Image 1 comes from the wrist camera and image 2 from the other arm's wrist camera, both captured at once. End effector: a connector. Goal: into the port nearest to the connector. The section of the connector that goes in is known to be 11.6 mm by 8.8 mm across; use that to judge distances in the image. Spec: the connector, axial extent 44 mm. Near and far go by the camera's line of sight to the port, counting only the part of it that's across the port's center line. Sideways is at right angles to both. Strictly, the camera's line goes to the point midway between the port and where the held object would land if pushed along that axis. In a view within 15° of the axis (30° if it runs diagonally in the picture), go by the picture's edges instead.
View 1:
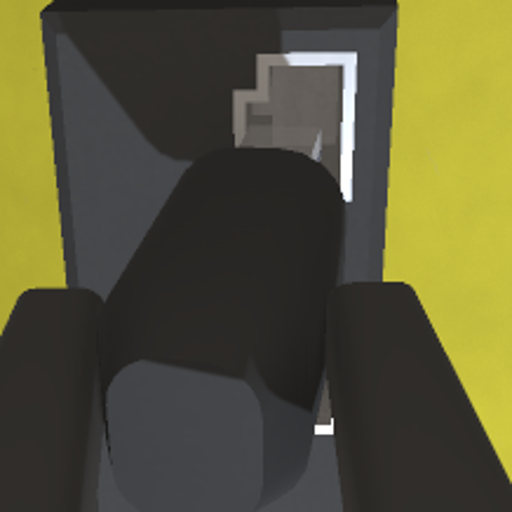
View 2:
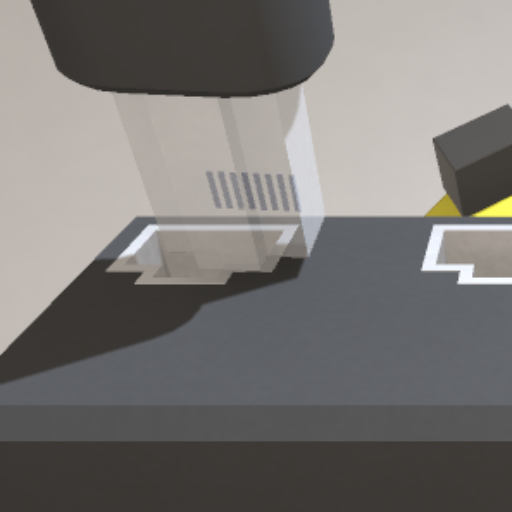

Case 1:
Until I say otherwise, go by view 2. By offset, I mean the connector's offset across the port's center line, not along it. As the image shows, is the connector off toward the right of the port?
Yes

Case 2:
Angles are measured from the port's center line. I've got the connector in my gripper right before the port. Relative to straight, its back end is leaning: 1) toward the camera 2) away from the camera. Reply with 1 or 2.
1

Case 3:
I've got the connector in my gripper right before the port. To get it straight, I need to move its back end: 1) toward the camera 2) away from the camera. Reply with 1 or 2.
2

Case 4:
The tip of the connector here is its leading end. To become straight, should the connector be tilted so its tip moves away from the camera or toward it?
It should be tilted so its tip moves toward the camera.

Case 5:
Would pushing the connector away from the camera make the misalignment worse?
No

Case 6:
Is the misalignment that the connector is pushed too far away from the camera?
No
